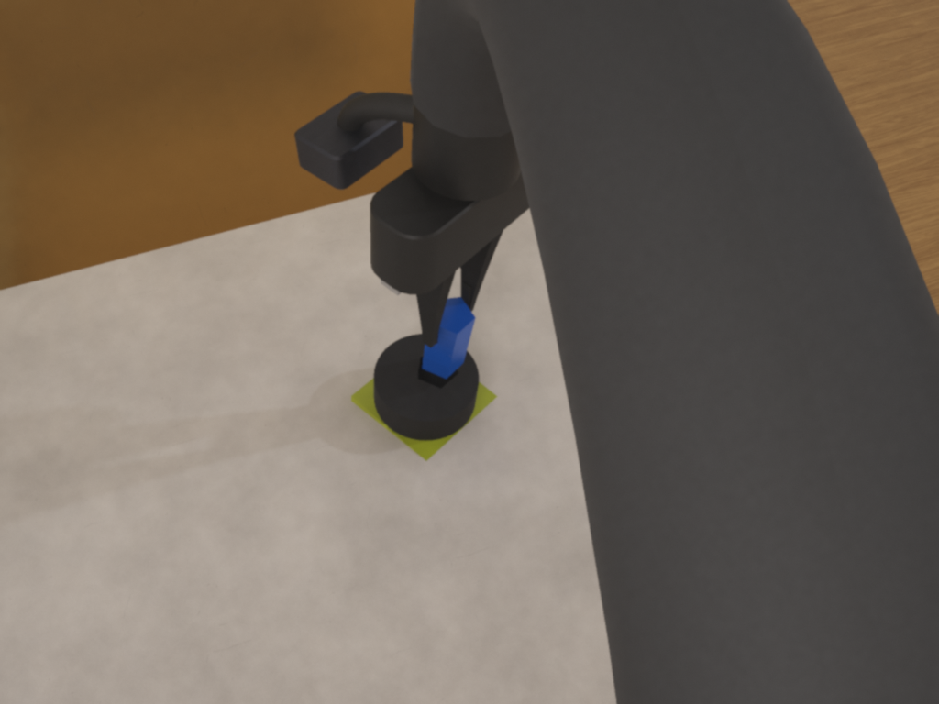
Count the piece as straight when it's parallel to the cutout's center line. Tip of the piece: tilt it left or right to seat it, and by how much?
Right by 4°
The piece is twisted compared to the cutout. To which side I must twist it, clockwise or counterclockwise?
Clockwise
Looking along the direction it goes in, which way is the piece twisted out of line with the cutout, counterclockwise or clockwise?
It's twisted 3° counterclockwise out of line.
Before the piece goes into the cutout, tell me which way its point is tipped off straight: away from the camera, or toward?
Away
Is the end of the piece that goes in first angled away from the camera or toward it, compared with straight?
away
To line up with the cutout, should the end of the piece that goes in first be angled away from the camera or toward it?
toward
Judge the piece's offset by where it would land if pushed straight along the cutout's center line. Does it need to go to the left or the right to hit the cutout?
left
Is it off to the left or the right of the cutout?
right
